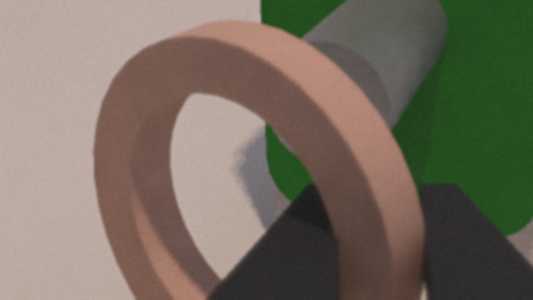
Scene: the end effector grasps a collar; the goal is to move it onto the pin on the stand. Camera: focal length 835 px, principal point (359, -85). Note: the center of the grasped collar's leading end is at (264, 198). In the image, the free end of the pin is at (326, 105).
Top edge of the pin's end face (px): (325, 41)
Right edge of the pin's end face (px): (390, 114)
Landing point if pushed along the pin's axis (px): (341, 106)
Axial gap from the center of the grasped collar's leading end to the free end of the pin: 2.75 cm
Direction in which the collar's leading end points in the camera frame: [0.54, -0.17, 0.82]
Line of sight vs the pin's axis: 30 deg
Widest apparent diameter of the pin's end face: 135 px
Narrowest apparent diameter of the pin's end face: 117 px
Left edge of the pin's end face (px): (264, 97)
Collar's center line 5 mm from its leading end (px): (235, 219)

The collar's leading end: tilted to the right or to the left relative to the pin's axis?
Right
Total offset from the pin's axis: 0.24 cm
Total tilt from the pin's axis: 15 deg
